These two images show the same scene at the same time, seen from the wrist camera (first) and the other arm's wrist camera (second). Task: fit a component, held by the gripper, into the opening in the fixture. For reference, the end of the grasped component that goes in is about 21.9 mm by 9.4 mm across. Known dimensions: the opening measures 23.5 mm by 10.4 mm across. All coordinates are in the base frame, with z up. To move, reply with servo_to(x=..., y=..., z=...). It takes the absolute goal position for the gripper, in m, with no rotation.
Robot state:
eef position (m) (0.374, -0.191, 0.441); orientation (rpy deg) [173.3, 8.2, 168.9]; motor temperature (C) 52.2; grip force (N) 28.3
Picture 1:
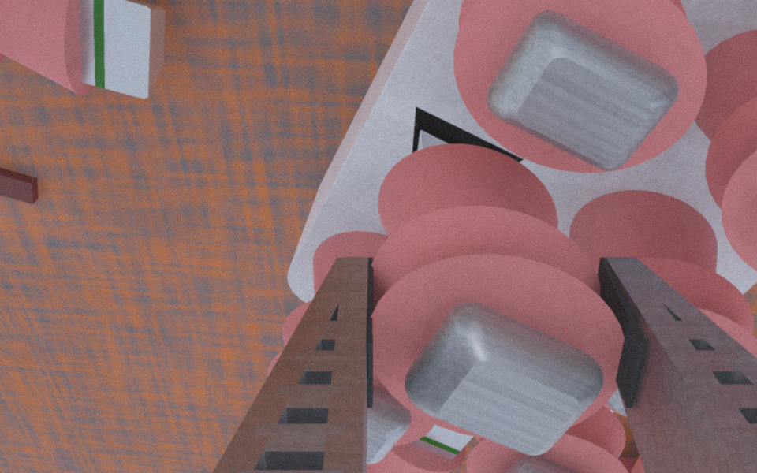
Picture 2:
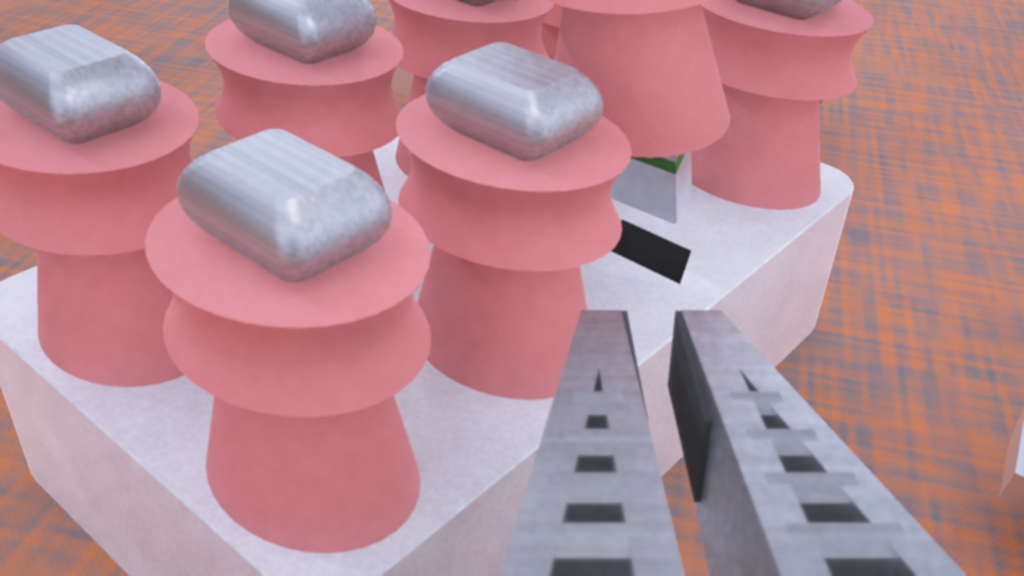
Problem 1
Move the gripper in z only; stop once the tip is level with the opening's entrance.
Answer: servo_to(x=0.374, y=-0.191, z=0.428)
